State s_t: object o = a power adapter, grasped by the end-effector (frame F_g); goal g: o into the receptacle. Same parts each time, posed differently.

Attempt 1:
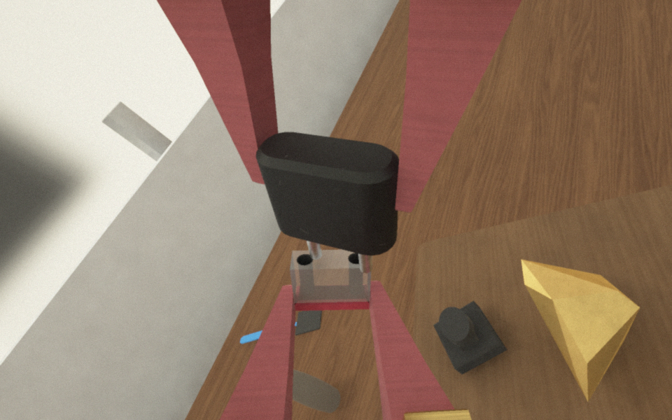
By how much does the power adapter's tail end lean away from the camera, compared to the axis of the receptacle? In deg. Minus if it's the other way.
-10
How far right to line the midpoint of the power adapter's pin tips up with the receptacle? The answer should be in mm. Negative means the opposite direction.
-3.6
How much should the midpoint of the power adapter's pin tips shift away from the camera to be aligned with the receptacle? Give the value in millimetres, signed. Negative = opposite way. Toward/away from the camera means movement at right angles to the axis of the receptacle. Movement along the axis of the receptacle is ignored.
4.1
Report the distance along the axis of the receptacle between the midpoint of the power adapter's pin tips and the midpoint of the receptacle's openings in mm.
2.2 mm

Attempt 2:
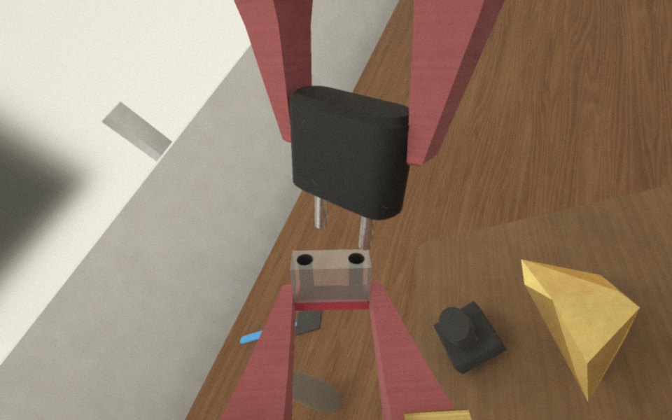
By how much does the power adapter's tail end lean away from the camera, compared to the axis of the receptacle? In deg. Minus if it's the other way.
0
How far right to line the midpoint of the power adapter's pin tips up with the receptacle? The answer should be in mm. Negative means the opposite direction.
-4.4
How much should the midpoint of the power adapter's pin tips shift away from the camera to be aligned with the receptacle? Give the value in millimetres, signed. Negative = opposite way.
-0.8
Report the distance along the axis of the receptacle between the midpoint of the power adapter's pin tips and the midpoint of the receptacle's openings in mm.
10.0 mm

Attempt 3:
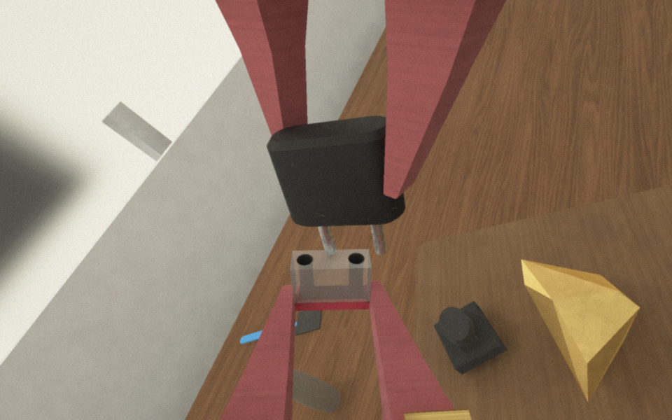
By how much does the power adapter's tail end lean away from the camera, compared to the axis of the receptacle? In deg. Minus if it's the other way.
1
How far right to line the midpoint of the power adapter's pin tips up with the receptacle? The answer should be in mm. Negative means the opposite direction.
-9.4
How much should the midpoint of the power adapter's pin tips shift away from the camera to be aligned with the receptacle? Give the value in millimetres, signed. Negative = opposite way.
-1.4
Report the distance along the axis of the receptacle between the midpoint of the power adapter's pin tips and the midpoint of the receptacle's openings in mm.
2.2 mm

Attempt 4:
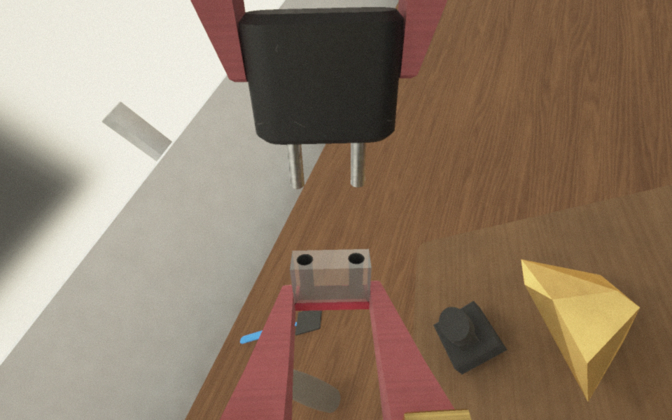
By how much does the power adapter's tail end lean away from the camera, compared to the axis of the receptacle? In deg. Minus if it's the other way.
0
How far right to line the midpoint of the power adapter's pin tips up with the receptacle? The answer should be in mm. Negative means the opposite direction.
0.0
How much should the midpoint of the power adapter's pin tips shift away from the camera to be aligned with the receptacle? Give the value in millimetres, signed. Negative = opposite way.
0.0
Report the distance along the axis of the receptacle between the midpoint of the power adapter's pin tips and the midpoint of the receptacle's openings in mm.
31.4 mm

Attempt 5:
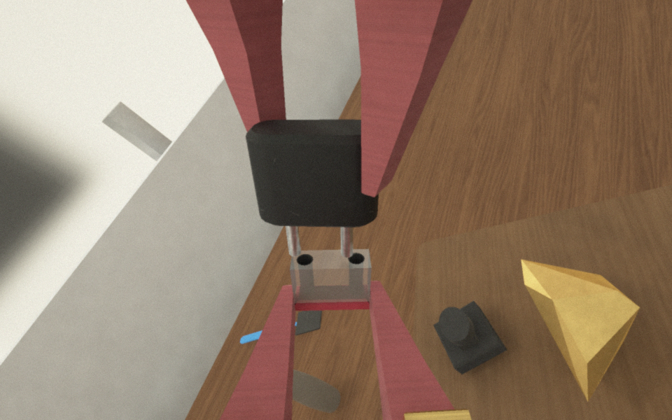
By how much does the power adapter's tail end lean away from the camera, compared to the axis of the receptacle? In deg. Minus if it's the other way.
1
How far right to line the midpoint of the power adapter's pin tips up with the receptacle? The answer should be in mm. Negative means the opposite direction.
3.4
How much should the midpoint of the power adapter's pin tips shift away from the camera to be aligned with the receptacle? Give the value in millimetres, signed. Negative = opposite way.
-0.2
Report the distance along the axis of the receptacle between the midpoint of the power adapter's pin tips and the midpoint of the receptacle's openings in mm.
2.6 mm

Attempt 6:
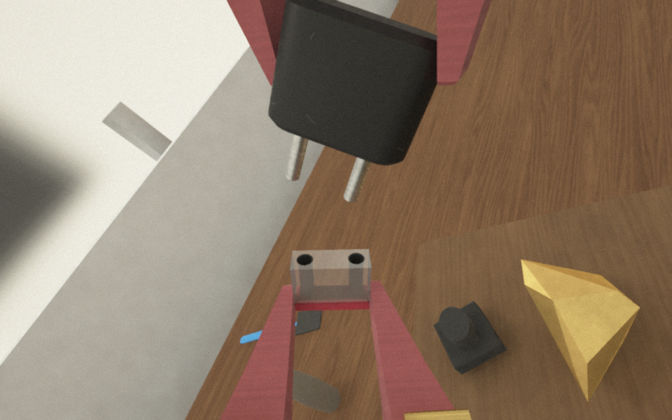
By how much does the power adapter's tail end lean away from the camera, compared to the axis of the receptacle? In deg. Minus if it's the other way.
-3
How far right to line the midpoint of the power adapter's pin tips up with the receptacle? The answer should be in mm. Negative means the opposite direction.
2.2
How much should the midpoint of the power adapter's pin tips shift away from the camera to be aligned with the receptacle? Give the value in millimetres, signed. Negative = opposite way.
3.6
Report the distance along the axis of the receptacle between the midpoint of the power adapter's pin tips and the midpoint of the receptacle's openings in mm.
32.6 mm

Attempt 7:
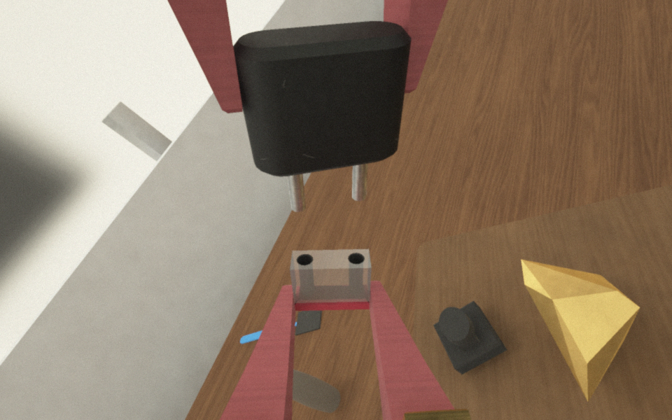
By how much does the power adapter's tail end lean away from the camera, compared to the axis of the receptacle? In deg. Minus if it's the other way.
-8
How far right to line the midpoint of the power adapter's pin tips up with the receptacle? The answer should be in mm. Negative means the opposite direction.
-0.3
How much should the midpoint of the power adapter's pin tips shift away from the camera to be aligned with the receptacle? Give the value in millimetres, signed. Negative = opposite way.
5.7
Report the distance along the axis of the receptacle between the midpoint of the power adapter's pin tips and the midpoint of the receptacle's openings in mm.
28.6 mm
